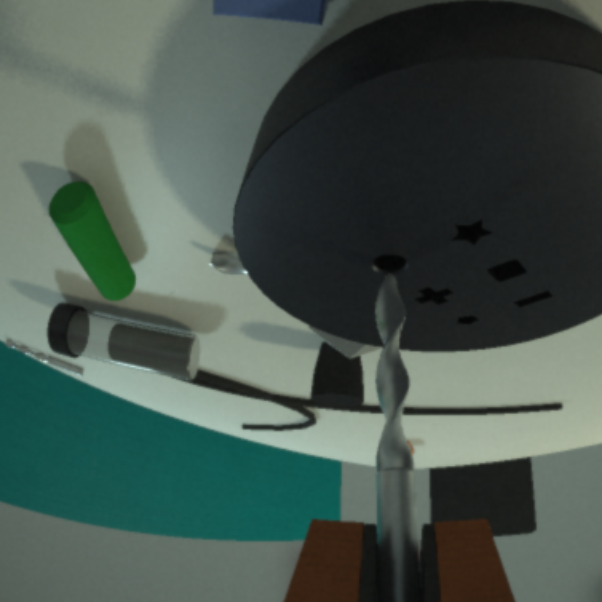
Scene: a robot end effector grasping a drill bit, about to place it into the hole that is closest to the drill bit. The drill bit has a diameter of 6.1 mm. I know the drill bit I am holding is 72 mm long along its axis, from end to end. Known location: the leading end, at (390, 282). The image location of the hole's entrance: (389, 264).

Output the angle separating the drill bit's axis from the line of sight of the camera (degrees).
51.3 deg

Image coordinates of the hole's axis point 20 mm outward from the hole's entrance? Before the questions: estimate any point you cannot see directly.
(389, 353)

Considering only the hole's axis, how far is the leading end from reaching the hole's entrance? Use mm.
3.8 mm

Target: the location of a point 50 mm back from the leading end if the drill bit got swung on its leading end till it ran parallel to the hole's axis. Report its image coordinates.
(390, 533)

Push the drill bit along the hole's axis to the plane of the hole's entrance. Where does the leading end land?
(390, 267)

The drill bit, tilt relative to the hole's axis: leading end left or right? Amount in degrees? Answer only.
left, 1.2 deg

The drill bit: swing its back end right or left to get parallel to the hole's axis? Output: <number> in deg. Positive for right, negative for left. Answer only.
-1.2

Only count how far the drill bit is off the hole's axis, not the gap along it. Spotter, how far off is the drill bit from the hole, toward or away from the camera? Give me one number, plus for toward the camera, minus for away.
-1.2 mm

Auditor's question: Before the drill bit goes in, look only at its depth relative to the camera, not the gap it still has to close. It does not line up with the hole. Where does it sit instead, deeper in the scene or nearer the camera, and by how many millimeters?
Deeper in the scene, 1.2 mm

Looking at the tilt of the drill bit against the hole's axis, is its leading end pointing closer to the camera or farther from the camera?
farther

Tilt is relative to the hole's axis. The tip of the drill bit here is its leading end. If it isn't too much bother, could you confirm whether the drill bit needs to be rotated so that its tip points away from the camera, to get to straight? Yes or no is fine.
No

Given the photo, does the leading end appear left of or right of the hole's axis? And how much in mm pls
right, 0.1 mm
